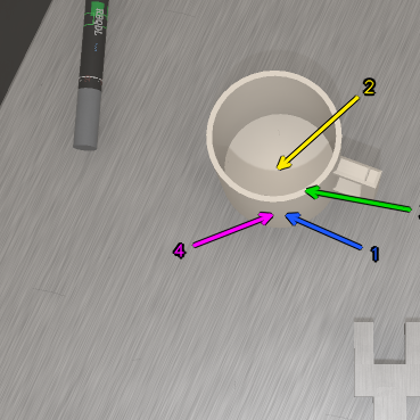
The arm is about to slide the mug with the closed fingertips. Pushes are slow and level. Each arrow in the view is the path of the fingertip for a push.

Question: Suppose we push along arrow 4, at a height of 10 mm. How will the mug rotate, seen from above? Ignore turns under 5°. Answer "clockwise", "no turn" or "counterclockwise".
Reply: counterclockwise
